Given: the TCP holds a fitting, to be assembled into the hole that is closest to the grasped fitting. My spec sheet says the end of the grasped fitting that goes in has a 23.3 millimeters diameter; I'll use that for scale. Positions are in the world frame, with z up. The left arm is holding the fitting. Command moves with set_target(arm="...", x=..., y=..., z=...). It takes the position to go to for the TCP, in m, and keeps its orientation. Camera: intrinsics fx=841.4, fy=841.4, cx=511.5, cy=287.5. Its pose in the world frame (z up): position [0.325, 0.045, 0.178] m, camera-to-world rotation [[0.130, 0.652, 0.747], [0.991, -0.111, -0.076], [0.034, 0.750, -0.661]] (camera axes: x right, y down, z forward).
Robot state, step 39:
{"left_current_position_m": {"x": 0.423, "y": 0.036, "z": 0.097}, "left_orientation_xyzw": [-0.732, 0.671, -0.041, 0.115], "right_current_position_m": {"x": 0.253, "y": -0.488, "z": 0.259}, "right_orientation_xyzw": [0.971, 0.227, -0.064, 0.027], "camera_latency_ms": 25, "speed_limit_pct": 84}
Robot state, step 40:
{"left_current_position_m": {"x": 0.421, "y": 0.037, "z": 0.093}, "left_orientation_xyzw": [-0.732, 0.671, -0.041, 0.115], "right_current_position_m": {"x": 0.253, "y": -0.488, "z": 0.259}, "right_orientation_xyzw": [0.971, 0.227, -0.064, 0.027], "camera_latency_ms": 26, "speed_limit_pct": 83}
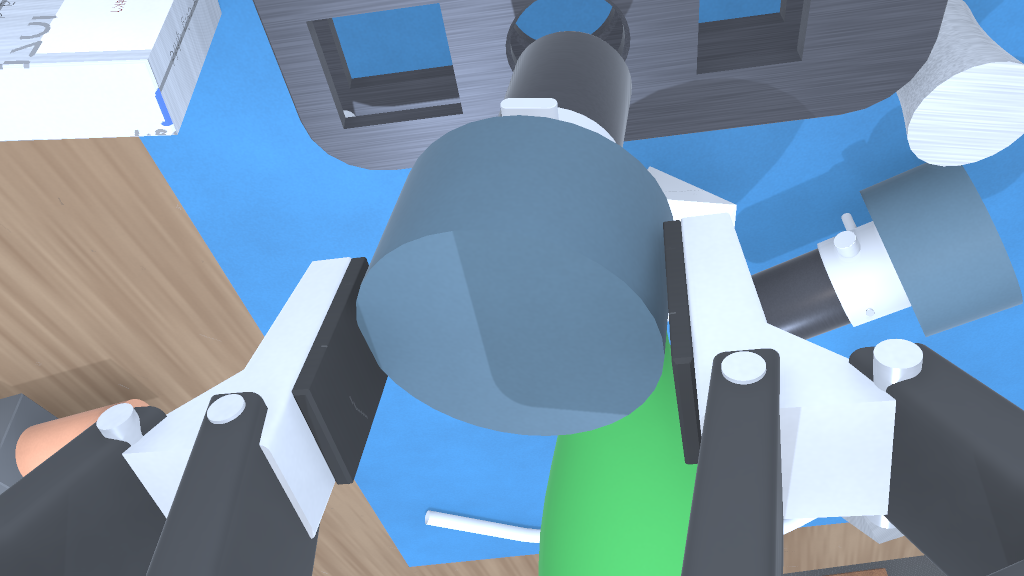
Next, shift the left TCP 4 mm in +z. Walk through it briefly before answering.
Now at {"x": 0.421, "y": 0.037, "z": 0.093}
Move by {"x": 0.000, "y": 0.000, "z": 0.004}
x: 0.421 + 0.000 = 0.421
y: 0.037 + 0.000 = 0.037
z: 0.093 + 0.004 = 0.097
Answer: set_target(arm="left", x=0.421, y=0.037, z=0.097)
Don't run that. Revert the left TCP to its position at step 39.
set_target(arm="left", x=0.423, y=0.036, z=0.097)
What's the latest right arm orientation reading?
[0.971, 0.227, -0.064, 0.027]
